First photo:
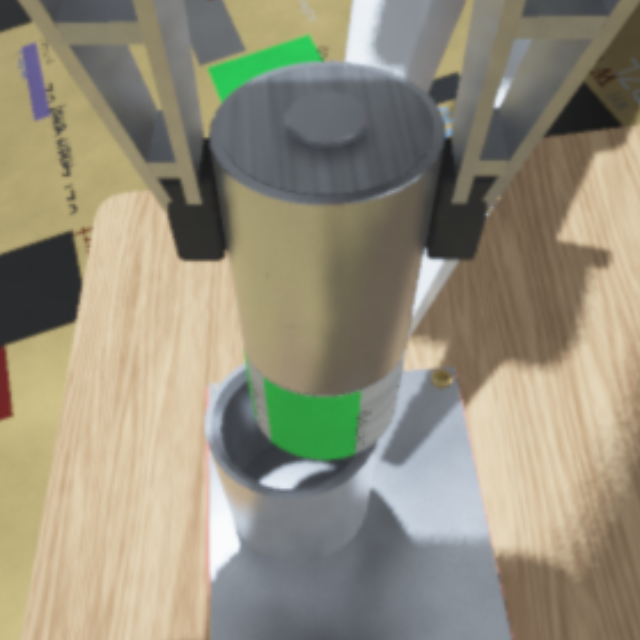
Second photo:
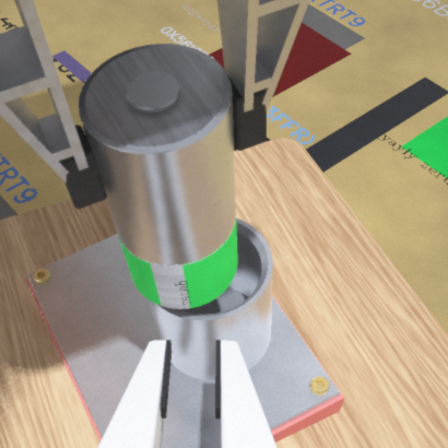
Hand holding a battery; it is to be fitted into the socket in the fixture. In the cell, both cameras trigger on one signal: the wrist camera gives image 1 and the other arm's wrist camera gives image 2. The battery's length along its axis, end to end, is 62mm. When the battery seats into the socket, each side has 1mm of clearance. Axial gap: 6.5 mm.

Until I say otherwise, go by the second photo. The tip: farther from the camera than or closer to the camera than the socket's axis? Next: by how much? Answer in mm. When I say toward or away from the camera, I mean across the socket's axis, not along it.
3.1 mm closer

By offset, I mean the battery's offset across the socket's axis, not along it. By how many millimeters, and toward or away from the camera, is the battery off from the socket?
3.1 mm toward the camera.

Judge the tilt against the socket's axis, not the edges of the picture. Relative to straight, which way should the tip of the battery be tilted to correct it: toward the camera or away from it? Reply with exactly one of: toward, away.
toward

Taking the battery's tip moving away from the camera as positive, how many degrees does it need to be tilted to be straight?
-2°

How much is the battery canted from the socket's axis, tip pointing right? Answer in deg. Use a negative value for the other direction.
-1
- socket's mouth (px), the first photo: (292, 419)
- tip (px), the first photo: (324, 399)
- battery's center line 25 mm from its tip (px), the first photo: (324, 318)
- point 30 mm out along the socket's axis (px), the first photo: (286, 332)
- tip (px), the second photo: (183, 263)
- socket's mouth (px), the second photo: (206, 264)
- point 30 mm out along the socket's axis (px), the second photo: (197, 196)
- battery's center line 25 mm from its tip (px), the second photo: (174, 208)
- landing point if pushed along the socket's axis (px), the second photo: (186, 275)
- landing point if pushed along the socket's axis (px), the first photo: (323, 415)

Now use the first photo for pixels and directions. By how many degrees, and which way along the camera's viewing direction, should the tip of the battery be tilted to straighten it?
2° away from the camera

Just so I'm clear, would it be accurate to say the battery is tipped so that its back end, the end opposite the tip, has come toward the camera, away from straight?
No
